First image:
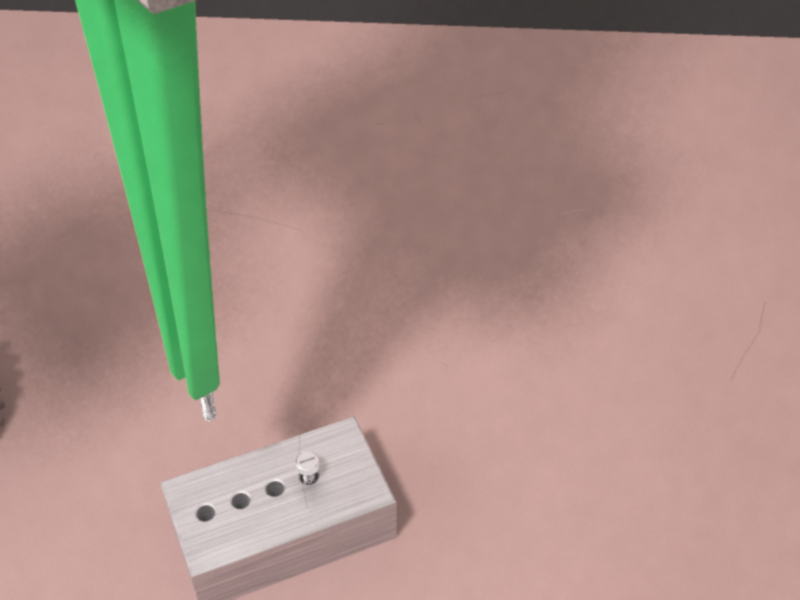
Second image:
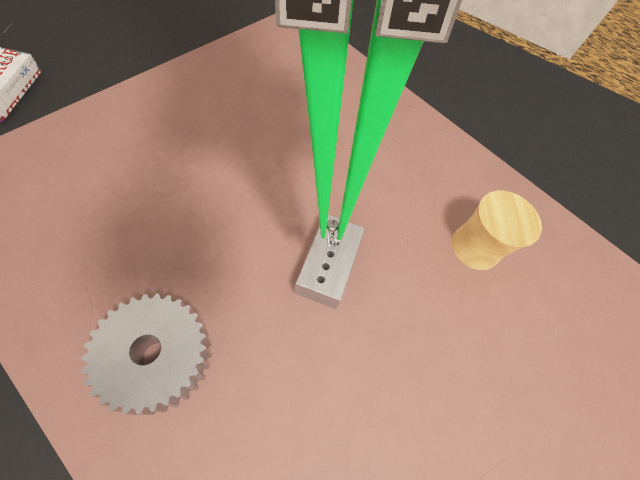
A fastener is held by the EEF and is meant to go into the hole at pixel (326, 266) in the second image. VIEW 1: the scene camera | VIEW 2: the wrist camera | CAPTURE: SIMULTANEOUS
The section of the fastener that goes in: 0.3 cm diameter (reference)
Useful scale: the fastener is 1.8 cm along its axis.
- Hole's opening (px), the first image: [240, 500]
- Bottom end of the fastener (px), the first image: [210, 416]
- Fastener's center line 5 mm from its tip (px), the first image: [207, 401]
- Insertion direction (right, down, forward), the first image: [0.00, 0.66, 0.75]
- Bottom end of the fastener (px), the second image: [329, 243]
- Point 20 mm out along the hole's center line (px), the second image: [330, 252]
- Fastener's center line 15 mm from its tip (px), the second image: [332, 227]
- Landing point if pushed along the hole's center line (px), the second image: [321, 269]
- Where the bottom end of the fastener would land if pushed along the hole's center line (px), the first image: [227, 497]
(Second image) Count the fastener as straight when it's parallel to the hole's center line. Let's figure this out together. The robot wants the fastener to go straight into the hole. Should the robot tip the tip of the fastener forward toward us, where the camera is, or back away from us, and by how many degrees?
Back away from us, 3 degrees.
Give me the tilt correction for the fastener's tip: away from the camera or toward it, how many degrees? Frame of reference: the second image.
Away from the camera, 3°
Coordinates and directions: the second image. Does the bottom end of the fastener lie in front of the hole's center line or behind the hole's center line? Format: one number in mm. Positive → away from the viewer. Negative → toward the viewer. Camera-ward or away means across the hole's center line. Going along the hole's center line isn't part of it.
-2.8
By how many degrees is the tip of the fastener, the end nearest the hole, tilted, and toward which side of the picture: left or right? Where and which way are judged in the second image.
5° to the right
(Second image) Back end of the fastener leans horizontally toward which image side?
Left
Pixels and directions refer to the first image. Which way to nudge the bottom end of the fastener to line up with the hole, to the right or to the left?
Right
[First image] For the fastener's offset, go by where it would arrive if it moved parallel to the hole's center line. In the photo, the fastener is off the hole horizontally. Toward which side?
The left side
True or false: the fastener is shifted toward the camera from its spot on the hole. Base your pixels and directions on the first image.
False
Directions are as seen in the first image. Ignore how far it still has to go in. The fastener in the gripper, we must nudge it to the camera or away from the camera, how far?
To the camera, 1.5 mm.
